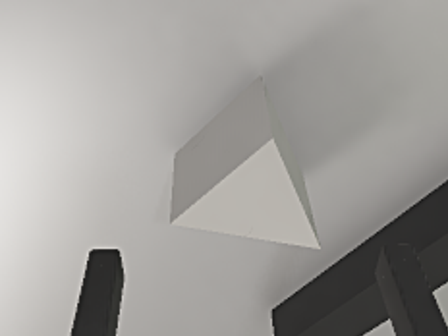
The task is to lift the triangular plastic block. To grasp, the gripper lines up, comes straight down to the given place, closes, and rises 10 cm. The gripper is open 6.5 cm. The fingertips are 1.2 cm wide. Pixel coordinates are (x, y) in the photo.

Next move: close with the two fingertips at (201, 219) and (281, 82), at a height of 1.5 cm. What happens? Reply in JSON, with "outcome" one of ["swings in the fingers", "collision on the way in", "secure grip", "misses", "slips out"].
{"outcome": "secure grip"}
